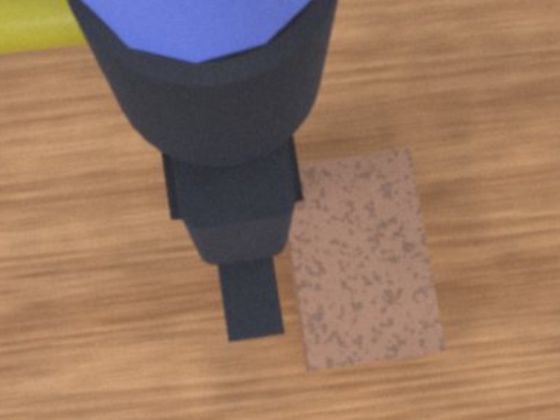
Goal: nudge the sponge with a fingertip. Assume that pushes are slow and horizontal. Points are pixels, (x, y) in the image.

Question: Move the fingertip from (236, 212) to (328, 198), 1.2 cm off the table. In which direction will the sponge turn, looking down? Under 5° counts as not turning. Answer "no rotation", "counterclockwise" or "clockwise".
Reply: clockwise

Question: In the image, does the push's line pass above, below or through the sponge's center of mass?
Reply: Above it

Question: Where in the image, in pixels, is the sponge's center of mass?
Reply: (356, 263)

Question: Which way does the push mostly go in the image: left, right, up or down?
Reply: right
